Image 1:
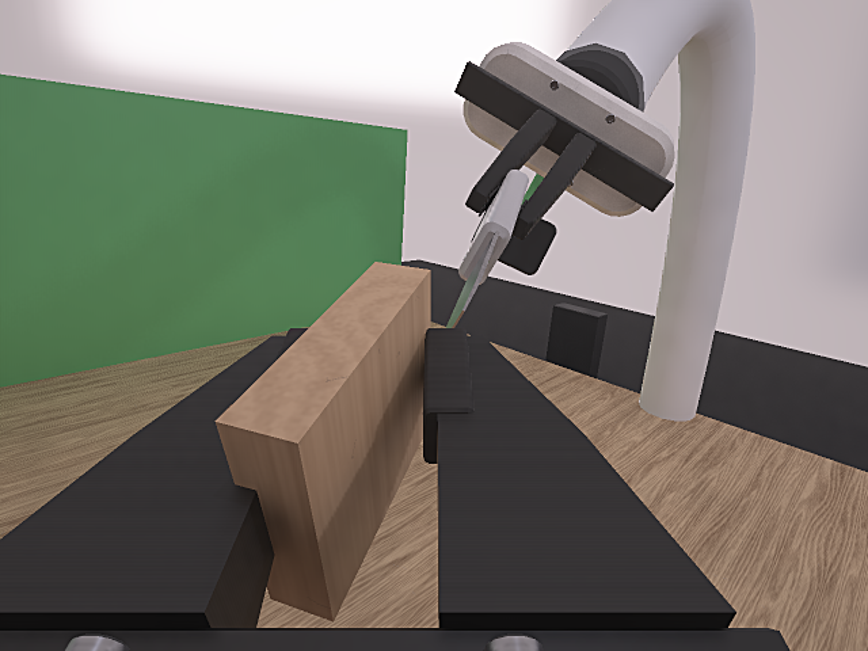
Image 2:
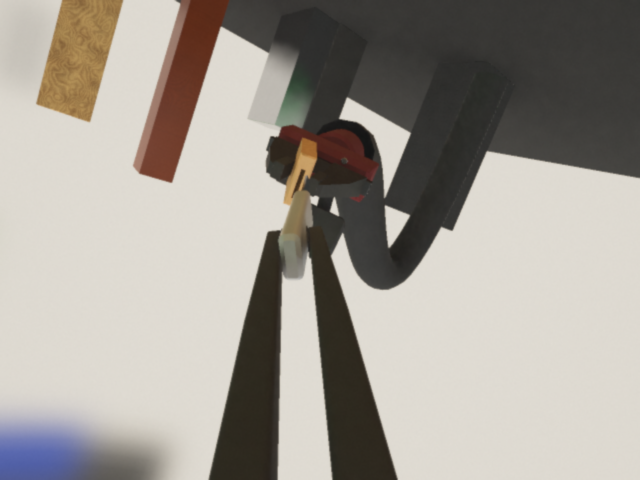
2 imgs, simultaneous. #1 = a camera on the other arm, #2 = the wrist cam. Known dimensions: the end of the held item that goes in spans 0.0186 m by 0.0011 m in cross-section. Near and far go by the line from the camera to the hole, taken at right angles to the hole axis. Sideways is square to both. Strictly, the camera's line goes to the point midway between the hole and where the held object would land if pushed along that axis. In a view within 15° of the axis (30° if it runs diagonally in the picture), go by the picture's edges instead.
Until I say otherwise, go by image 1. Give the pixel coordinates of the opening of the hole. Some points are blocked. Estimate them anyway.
(405, 337)
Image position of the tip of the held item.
(453, 327)
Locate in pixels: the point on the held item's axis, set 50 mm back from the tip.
(488, 241)
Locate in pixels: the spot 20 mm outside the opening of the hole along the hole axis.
(437, 291)
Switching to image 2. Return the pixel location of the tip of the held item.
(309, 186)
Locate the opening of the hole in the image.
(298, 184)
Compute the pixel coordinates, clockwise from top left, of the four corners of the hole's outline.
(301, 168), (305, 170), (295, 199), (291, 197)
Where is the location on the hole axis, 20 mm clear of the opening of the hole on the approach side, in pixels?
(297, 194)
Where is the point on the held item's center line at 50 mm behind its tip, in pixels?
(301, 216)
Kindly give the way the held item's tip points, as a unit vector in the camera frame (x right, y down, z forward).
[0.03, -0.43, 0.90]
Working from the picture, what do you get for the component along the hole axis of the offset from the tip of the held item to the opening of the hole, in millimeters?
15.0 mm
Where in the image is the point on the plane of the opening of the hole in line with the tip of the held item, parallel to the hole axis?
(309, 179)
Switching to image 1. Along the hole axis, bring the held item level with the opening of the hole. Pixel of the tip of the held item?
(432, 365)
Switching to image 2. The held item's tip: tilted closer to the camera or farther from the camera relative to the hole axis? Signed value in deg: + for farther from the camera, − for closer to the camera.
1
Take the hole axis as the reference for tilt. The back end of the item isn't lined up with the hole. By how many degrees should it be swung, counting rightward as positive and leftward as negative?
+4°
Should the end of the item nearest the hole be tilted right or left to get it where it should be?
left
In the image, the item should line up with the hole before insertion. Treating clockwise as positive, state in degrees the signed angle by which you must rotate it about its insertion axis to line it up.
+25°
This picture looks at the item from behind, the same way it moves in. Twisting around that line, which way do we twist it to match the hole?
Clockwise.
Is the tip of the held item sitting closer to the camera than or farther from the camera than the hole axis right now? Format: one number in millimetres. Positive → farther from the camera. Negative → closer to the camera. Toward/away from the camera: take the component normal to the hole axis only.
-3.8
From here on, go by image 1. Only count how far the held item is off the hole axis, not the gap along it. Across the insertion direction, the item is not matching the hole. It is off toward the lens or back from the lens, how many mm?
Back from the lens, 2.6 mm.
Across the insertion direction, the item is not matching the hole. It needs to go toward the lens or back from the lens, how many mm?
Toward the lens, 2.6 mm.
